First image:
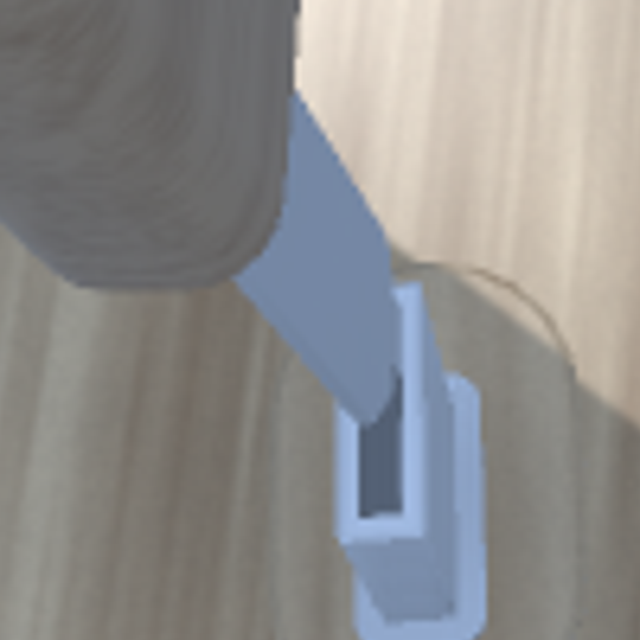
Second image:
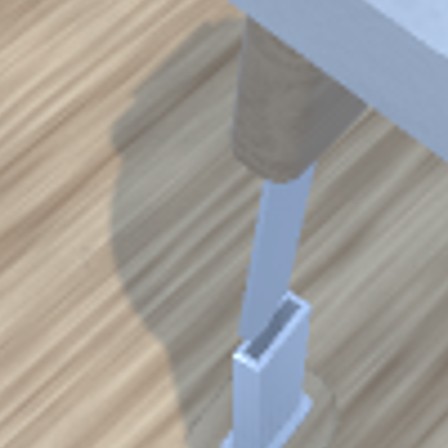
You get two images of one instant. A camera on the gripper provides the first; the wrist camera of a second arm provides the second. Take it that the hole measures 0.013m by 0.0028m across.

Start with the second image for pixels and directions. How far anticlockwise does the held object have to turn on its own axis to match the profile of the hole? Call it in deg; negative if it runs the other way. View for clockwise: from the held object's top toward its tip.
5

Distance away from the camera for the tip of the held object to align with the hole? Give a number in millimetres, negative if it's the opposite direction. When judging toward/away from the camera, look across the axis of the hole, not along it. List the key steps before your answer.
Tip at (258, 333), hole at (272, 328)
Gap along the axis ≈ 1.9 mm
Pushed straight in, it lands at (258, 338)
Its miss has a component of 10.5 px nearer to the camera
Scale that way ≈ 5.25 px/mm
Offset = 10.5 / 5.25 = 2.0 mm
So: 2.0

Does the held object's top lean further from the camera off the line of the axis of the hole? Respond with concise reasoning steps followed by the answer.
Tip at (258, 333)
50 mm back along its center line: (287, 184)
If it were straight, that would be at (266, 171)
The difference has a component of 11.5 px nearer to the camera
At about 5.95 px/mm, that's 11.5 / 5.95 = 1.9 mm
Its top leans asin(1.9 / 50) = 2° that way, so its tip points further from the camera
So: No

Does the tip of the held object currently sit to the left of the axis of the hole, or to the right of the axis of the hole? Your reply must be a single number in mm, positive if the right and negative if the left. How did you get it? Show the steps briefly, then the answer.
Tip at (258, 333), hole at (272, 328)
Gap along the axis ≈ 1.9 mm
Pushed straight in, it lands at (258, 338)
Its miss has a component of 13.9 px to the left
Scale that way ≈ 5.9 px/mm
Offset = 13.9 / 5.9 = 2.4 mm
So: -2.4

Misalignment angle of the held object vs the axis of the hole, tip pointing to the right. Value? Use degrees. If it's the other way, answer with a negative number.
-4

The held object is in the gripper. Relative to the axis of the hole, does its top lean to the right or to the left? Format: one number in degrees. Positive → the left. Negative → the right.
-4

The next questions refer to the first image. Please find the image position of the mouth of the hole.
(379, 409)

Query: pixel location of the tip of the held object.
(391, 354)

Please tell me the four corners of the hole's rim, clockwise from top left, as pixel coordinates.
(355, 306), (400, 303), (404, 514), (358, 518)

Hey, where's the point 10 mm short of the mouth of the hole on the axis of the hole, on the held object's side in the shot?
(367, 377)

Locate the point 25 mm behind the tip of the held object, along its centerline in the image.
(327, 266)

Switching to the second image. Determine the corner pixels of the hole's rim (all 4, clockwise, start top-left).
(287, 297), (301, 305), (257, 361), (243, 352)

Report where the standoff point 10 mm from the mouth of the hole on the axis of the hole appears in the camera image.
(274, 300)

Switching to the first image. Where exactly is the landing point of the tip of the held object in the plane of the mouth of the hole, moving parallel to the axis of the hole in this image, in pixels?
(393, 360)
